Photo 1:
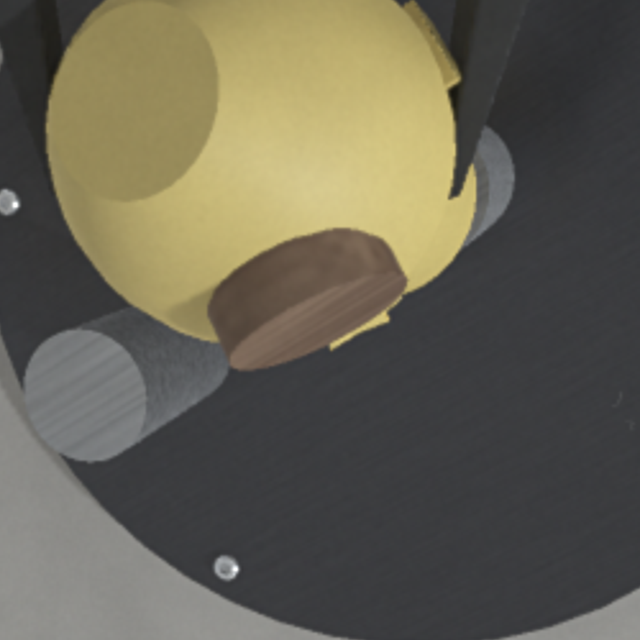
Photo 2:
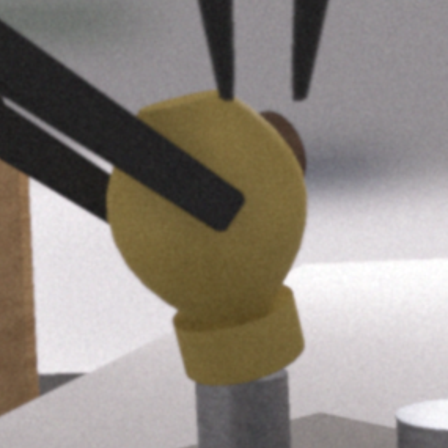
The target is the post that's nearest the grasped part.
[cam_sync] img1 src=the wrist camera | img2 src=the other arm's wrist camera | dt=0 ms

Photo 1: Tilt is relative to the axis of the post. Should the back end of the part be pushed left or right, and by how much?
Right, 11.5°

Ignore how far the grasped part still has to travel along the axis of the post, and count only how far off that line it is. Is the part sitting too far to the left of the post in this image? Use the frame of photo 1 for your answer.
Yes

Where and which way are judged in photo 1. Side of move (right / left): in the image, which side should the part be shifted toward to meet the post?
Right

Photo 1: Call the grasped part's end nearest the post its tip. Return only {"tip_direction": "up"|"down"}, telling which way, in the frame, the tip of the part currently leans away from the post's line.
{"tip_direction": "down"}

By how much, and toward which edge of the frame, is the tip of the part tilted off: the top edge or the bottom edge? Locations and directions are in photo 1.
11.6° toward the bottom edge

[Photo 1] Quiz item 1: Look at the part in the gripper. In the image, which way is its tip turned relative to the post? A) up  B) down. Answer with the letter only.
B

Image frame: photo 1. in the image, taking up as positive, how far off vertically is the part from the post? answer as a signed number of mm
-0.9 mm

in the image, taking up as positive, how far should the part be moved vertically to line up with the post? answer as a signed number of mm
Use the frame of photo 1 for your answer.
+0.9 mm

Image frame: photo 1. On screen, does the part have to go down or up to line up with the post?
Up
